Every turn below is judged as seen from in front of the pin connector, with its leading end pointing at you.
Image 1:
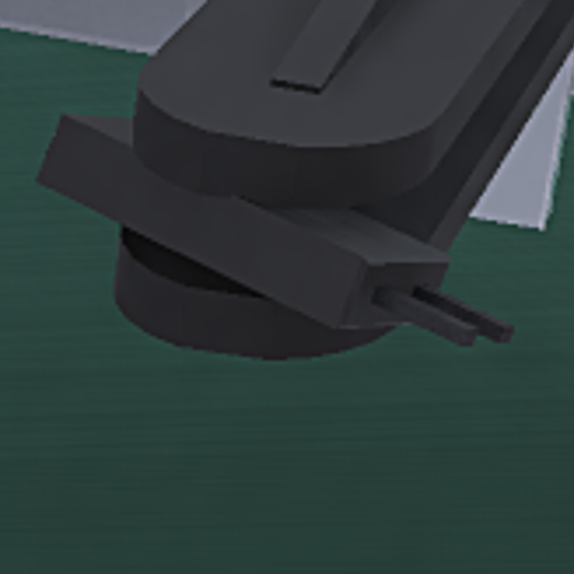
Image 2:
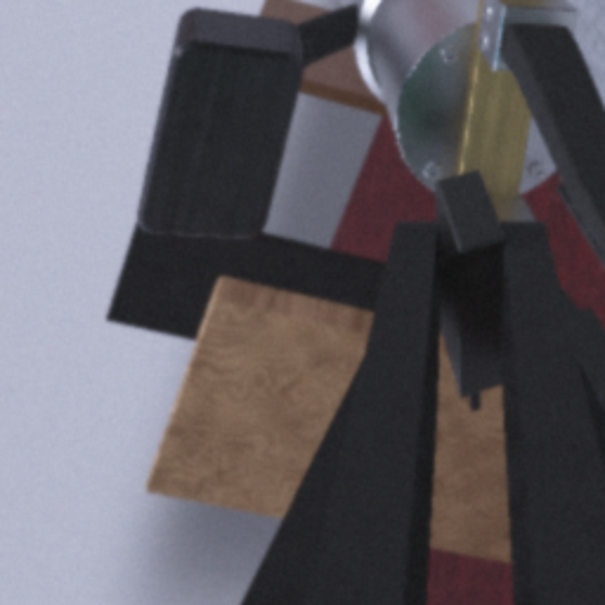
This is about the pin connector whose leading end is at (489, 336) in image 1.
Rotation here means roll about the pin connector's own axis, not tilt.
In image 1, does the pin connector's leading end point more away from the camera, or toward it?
toward
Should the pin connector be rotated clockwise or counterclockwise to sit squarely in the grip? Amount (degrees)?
18 degrees counterclockwise
